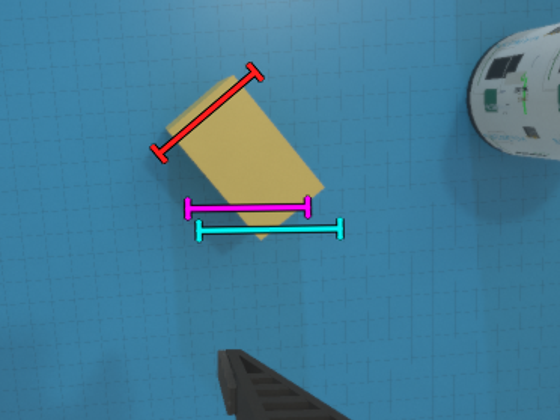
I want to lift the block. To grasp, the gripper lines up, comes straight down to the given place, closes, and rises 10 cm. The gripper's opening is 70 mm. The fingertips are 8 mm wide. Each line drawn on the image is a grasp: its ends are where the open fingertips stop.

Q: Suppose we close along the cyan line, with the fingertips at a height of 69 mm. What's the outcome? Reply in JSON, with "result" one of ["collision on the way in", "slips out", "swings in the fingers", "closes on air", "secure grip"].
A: {"result": "closes on air"}
